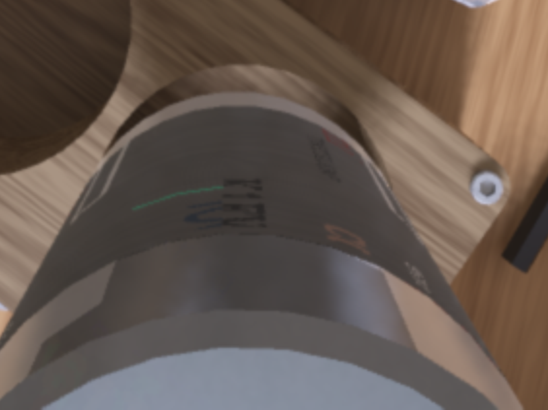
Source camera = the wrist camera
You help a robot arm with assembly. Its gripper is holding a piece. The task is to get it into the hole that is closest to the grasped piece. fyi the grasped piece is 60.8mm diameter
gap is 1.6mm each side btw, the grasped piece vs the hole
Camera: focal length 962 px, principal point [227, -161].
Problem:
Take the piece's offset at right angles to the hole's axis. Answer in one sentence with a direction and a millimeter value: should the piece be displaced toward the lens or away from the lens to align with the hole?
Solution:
It should be displaced 0.9 mm away from the lens.
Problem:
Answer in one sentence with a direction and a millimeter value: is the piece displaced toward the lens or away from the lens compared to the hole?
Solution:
It is displaced 0.9 mm toward the lens.
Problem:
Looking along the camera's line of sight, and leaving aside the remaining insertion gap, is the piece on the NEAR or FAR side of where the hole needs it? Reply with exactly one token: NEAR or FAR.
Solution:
NEAR
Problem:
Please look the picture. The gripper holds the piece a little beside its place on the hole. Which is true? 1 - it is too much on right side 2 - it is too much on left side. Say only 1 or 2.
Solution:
2
